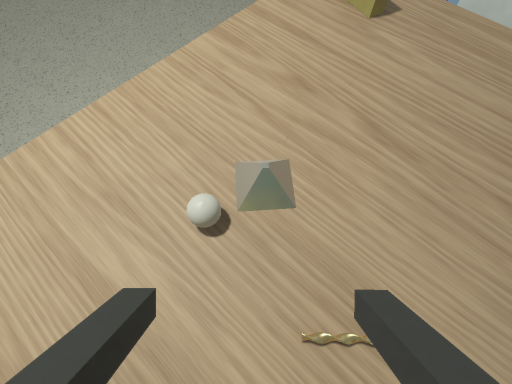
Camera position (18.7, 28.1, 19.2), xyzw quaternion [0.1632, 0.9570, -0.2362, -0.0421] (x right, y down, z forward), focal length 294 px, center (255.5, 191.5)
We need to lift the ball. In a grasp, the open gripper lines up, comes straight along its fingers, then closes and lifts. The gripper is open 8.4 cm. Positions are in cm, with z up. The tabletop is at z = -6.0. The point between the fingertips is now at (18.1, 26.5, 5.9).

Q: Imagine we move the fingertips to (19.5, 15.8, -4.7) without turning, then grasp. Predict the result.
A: It's held firmly, and lifts cleanly.
